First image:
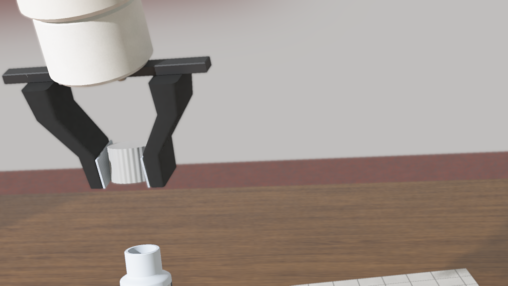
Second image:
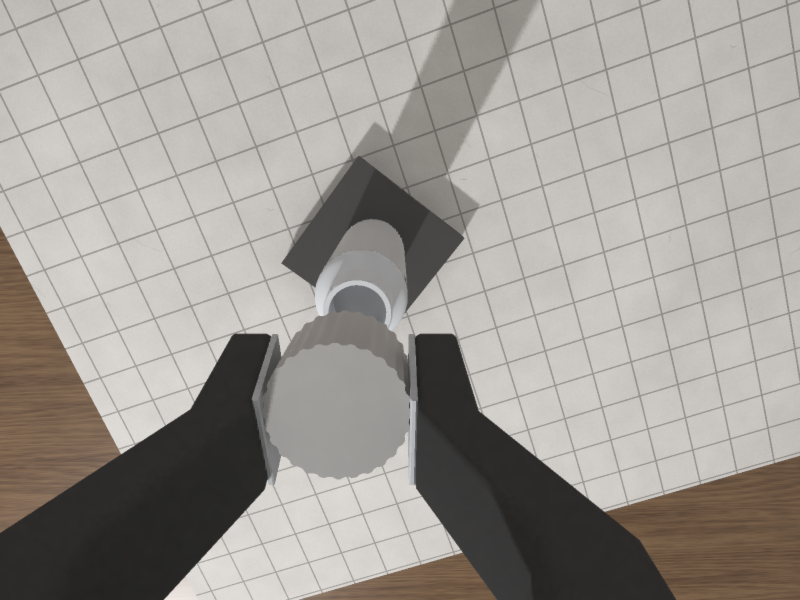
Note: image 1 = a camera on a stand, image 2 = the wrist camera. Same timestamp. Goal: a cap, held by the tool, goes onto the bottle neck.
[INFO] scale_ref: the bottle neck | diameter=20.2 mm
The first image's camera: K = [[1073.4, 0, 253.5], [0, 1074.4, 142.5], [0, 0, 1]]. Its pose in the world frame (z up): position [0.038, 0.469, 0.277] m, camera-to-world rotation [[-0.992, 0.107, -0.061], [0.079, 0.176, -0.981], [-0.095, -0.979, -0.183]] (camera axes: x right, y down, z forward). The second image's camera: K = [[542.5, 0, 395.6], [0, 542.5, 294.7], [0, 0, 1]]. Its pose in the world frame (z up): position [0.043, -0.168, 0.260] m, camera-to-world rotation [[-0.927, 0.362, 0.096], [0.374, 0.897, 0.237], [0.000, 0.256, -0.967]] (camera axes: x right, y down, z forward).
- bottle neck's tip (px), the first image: [142, 249]
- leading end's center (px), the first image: [134, 178]
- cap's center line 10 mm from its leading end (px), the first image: [132, 160]
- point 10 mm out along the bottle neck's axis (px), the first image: [140, 232]
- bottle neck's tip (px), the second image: [357, 313]
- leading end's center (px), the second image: [346, 370]
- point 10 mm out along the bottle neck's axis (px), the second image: [354, 323]
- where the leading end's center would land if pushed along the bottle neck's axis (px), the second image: [359, 313]
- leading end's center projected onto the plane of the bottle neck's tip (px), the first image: [143, 249]
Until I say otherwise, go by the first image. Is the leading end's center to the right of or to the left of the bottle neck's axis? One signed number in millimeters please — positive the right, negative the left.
+1
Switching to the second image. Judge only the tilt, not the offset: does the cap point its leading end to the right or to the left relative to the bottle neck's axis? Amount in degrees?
0.1 deg left
